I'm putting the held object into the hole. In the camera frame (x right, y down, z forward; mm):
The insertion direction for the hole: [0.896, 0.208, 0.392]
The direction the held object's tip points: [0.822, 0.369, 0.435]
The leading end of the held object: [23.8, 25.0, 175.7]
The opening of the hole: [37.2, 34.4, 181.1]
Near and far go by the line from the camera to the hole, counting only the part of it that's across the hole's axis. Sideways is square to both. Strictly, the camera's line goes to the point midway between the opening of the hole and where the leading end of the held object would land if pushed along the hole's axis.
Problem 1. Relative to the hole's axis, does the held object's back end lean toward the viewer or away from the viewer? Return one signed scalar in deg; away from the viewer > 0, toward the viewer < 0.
-5
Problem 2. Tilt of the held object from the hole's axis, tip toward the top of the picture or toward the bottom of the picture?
Down
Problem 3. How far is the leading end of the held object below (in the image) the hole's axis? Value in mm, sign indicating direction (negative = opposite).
-6.1
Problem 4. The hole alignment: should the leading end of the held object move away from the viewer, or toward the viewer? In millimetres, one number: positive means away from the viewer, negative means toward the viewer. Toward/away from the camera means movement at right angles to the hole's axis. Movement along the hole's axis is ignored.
0.0
